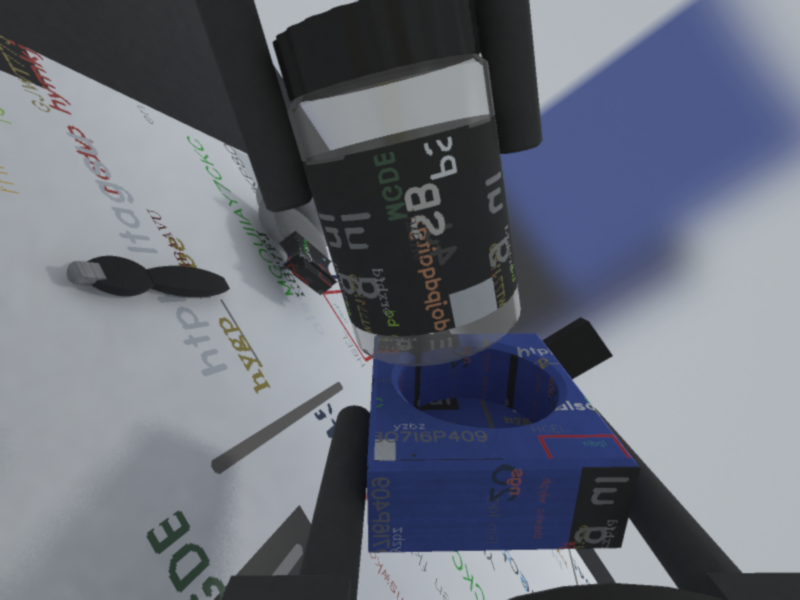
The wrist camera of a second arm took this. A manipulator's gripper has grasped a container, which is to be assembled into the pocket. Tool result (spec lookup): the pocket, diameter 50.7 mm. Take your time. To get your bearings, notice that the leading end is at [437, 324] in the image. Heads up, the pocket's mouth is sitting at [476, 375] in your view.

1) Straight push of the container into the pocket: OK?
Not yet. Swing the container's rear end 13° right and 5° away from the camera, pivoting on its leading end. Move the container 13.0 mm right and 6.6 mm away from the camera. Then guide it straight in.
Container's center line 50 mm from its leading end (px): [399, 149]
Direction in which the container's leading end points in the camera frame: [0.22, 0.90, 0.38]
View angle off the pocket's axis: 61°
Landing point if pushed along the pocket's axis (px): [434, 382]
